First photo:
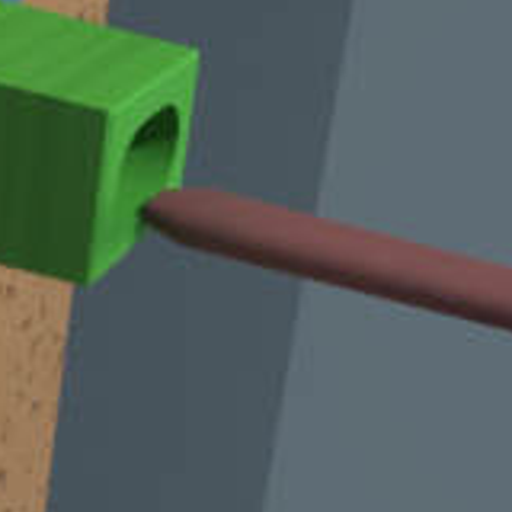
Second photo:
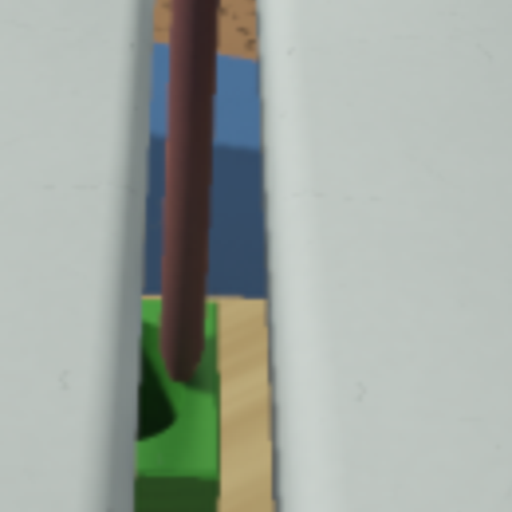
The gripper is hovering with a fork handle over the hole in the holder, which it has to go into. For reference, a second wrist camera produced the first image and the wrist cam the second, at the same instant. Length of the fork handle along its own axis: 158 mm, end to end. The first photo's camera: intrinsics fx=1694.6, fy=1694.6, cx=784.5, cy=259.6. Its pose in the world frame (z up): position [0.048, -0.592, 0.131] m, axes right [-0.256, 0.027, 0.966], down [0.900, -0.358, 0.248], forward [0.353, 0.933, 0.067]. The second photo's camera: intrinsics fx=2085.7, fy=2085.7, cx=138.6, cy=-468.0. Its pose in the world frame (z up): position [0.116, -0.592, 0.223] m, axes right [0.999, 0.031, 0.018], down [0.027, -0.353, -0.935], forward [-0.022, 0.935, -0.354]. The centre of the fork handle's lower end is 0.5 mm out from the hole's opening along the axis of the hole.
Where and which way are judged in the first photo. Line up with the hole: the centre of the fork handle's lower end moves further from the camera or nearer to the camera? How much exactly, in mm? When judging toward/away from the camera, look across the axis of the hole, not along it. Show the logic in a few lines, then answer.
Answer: The first photo: leading end at (154, 206), hole at (148, 163)
The second photo: leading end at (180, 361), hole at (127, 378)
Let g be the gap along the axis, d the offset away from the first photo's camera, and s the offset downward in the first photo
s ≈ 3.8 mm
In the first photo it looks 1.6 mm out along the axis: 0.96 g + 0.29 d = 1.6
In the second photo it looks 5.0 mm across the axis (right is positive): 0.42 d + 0.91 s = 5.0
Solving: g = 0.6 mm, d = 3.7 mm
Answer: 3.7 mm nearer
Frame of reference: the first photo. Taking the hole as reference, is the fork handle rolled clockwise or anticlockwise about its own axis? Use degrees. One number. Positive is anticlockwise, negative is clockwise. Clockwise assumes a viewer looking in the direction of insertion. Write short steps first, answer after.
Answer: Across its leading end, its midline runs from (152, 217) to (156, 194)
Matched to the hole, that would run from (152, 217) to (156, 194)
So it's rolled about 0°
Answer: 0
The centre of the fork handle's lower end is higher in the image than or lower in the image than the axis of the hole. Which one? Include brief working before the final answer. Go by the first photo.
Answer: Leading end at (154, 206), hole at (148, 163)
Gap along the axis ≈ 0.5 mm
Pushed straight in, it lands at (149, 205)
Its miss has a component of 39.6 px toward the bottom of the picture
Scale that way ≈ 10.31 px/mm
Offset = 39.6 / 10.31 = 3.8 mm
Answer: lower
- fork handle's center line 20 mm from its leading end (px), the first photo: (354, 258)
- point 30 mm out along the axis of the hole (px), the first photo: (454, 241)
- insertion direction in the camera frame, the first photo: [-0.97, -0.25, -0.07]
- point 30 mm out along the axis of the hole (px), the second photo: (132, 109)
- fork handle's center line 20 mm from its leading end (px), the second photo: (187, 186)
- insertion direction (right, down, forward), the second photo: [-0.02, 0.94, 0.35]
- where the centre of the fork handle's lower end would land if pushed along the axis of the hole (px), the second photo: (180, 365)
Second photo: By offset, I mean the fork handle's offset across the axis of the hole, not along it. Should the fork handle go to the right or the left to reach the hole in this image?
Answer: The left
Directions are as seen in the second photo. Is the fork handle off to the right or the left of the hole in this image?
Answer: The right
